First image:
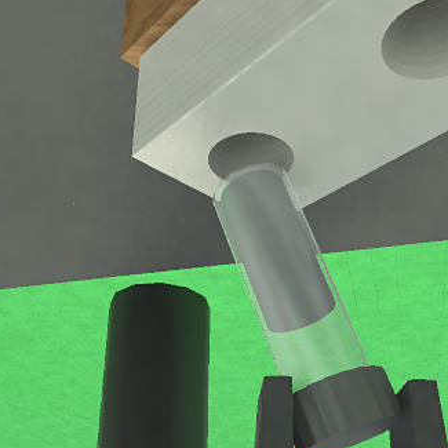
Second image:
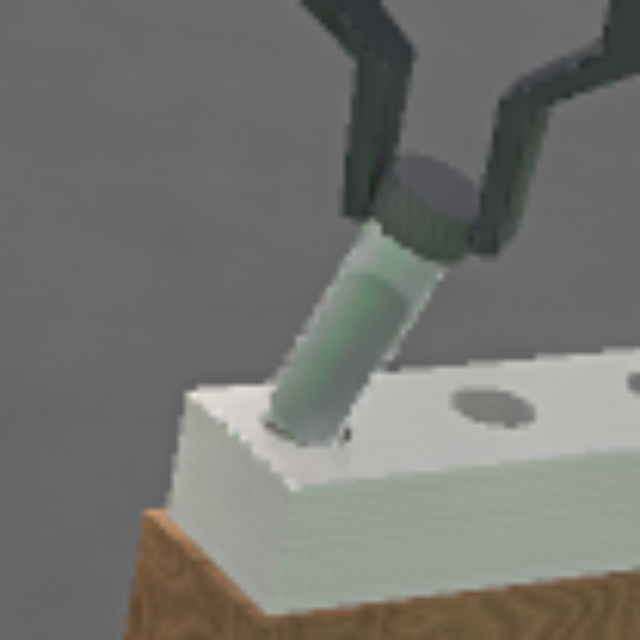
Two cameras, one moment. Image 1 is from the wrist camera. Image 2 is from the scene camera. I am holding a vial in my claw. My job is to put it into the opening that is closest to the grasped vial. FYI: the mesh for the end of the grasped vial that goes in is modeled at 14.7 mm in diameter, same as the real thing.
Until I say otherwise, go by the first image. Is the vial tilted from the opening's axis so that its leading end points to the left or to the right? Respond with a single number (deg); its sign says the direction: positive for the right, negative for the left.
-19

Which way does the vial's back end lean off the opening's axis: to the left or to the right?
right

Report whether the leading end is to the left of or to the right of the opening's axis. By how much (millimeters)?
0.5 mm left

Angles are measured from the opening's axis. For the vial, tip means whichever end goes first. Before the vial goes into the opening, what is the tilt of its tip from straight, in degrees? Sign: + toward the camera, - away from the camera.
+2°

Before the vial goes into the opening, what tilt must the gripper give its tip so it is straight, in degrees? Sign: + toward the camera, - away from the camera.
-2°

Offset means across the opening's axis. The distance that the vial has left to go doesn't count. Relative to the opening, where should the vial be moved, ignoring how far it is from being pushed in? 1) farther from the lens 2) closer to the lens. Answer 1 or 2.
2

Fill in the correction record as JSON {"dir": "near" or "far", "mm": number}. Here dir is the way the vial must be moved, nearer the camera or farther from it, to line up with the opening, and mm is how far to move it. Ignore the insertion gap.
{"dir": "near", "mm": 4.5}
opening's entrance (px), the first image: (250, 160)
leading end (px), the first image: (248, 185)
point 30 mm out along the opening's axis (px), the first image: (250, 309)
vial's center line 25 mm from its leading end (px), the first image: (295, 300)
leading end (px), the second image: (299, 421)
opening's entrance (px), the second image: (306, 425)
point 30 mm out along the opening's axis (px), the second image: (335, 263)
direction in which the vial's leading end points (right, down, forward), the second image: [-0.43, 0.79, 0.43]
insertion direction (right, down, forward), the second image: [-0.14, 0.93, 0.33]
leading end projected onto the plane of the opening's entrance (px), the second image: (297, 434)
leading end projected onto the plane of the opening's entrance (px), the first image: (248, 174)

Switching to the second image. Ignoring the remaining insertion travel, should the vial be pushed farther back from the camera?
Yes.

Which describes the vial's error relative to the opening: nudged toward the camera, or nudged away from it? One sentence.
It's nudged toward the camera.
